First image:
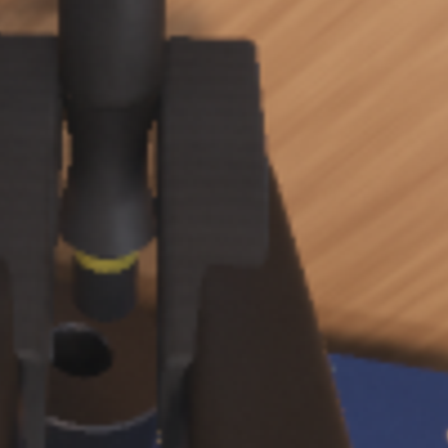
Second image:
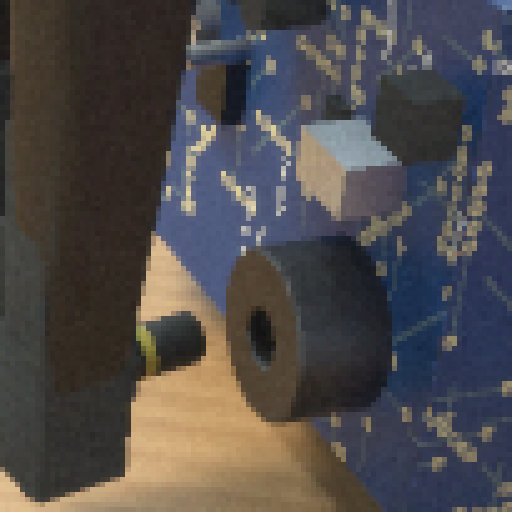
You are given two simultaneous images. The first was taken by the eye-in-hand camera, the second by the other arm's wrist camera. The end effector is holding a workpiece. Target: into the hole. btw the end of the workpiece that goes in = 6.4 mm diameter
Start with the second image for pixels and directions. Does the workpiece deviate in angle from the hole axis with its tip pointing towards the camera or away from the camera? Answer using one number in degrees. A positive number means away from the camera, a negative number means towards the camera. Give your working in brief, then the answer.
If it were straight, the workpiece would be seen about 67° from end-on
It's seen about 59° from end-on
Its tail end leans 67 - 59 = 8° towards the camera, so its tip points away from the camera
Answer: 8

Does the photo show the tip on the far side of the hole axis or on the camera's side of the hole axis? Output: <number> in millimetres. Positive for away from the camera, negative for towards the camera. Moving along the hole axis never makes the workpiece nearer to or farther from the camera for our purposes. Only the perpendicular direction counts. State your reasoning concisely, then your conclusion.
The second image: tip at [191, 337], hole at [260, 337]
The first image: tip at [105, 300], hole at [78, 350]
Let g be the gap along the axis, d the offset away from the second image's camera, and s the offset downward in the second image
s ≈ -1.3 mm
In the second image it looks 7.9 mm out along the axis: 0.91 g + 0.42 d = 7.9
In the first image it looks 1.2 mm across the axis (right is positive): 0.72 d - 0.69 s = 1.2
Solving: g = 8.5 mm, d = 0.4 mm
Answer: 0.4

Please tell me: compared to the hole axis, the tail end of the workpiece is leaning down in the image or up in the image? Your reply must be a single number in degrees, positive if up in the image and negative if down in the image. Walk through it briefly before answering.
Tip at [191, 337]
10 mm back along its center line: [119, 358]
If it were straight, that would be at [111, 349]
The difference has a component of 10.0 px down in the image
At about 8.78 px/mm, that's 10.0 / 8.78 = 1.1 mm
Its tail end leans asin(1.1 / 10) = 6° that way, so its tip points up in the image
Answer: -6
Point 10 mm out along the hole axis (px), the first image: [97, 282]
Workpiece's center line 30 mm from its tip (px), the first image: [110, 61]
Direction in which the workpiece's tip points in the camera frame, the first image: [0.02, 0.81, 0.58]
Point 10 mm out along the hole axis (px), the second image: [182, 349]
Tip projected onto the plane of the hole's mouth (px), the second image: [257, 326]
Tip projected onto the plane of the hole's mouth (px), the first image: [88, 357]
